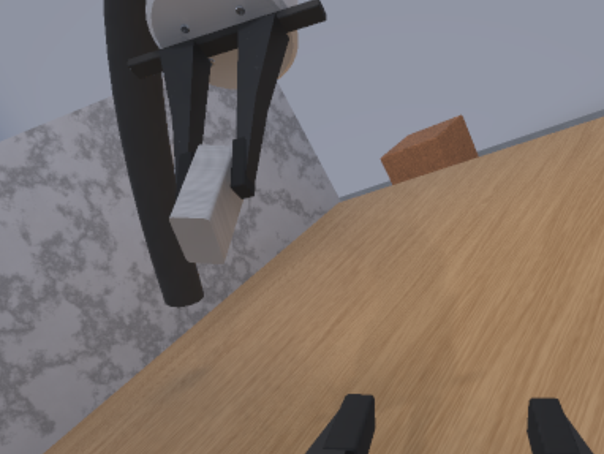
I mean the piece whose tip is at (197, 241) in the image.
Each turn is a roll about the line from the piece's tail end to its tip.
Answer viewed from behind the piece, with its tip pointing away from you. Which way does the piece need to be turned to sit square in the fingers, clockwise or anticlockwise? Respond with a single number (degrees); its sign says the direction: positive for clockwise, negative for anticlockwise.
18.0
